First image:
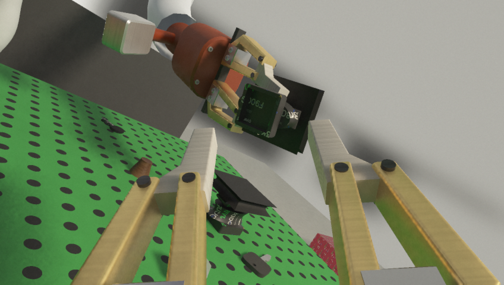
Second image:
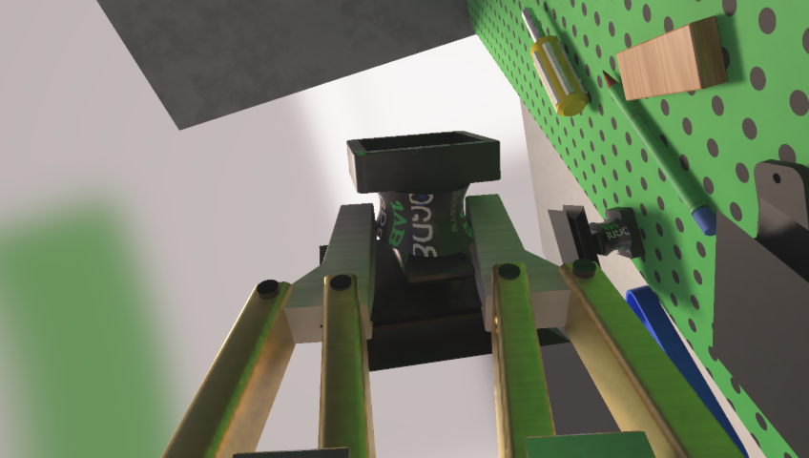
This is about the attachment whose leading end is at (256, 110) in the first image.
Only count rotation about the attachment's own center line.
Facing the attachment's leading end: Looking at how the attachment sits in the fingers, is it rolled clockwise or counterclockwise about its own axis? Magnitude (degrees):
Counterclockwise, 10°
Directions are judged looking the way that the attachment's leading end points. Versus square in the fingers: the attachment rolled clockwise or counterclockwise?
Clockwise
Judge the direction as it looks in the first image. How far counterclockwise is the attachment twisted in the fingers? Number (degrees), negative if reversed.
10
